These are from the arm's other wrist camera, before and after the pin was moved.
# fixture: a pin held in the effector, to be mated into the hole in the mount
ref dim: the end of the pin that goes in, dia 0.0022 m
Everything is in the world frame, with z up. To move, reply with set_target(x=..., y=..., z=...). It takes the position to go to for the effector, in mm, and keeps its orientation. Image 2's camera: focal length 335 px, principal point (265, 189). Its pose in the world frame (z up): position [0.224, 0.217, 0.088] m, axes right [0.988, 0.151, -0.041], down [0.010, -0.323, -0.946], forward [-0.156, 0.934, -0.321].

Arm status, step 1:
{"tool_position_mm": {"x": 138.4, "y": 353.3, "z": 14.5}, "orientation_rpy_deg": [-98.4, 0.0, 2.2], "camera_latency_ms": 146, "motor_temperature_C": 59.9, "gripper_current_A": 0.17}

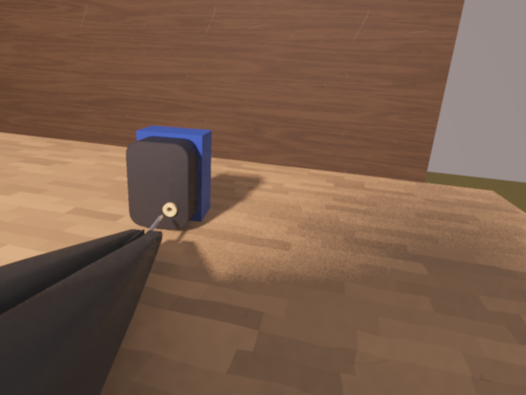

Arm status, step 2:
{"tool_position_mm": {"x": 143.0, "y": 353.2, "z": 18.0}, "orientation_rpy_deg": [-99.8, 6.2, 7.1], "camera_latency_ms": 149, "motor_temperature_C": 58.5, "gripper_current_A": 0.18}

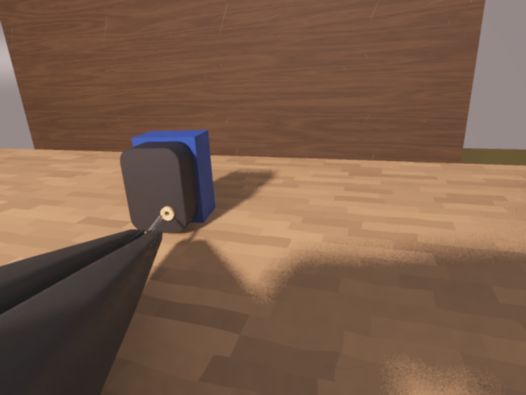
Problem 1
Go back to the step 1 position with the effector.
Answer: set_target(x=138.4, y=353.3, z=14.5)
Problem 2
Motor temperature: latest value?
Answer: 58.5 C
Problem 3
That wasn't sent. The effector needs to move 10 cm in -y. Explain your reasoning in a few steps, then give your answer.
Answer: Now at {"x": 143.0, "y": 353.2, "z": 18.0}
Move by {"x": 0.0, "y": -100.0, "z": 0.0}
x: 143.0 + 0.0 = 143.0
y: 353.2 - 100.0 = 253.2
z: 18.0 + 0.0 = 18.0
Answer: set_target(x=143.0, y=253.2, z=18.0)
